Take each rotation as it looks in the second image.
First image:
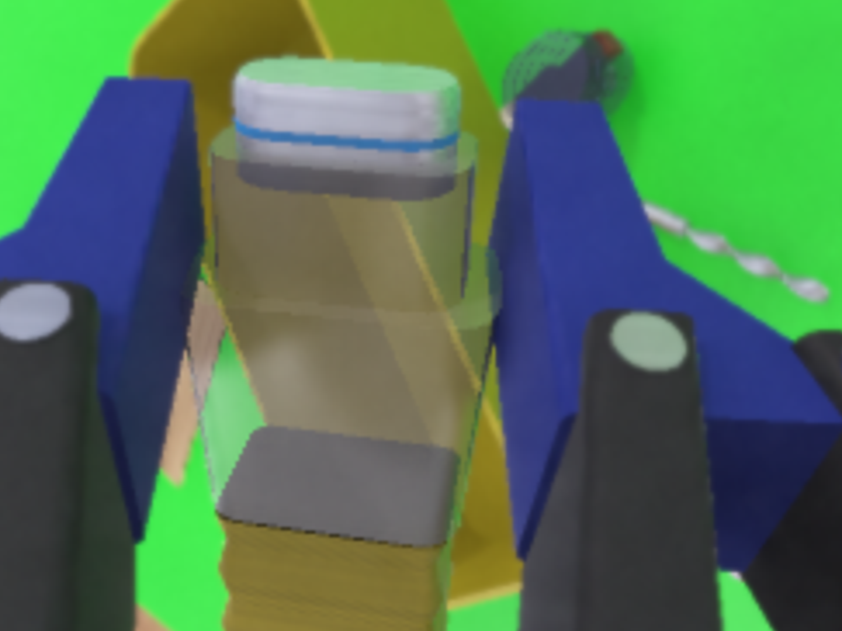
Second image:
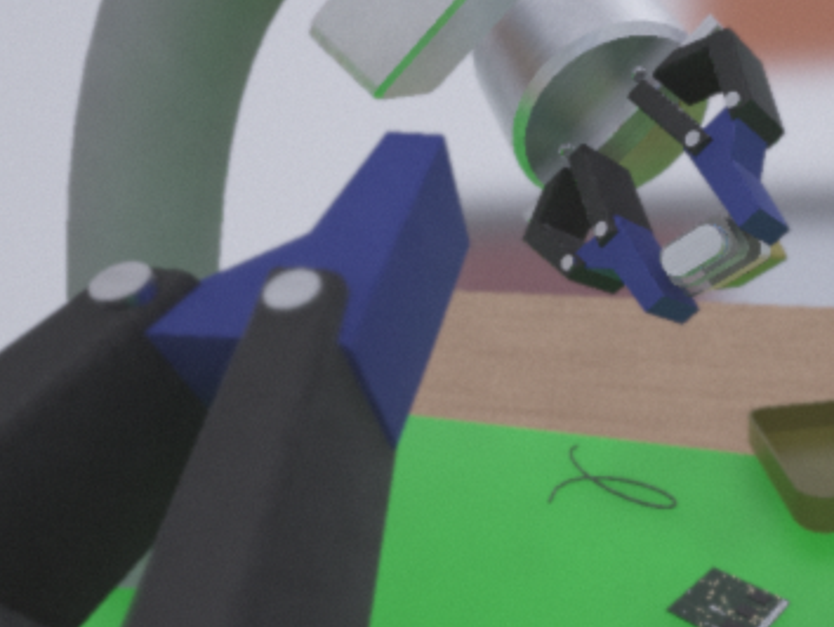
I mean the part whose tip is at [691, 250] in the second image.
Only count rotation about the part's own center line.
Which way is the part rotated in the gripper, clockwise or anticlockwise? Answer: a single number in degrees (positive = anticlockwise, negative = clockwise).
-10

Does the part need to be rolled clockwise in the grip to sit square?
no
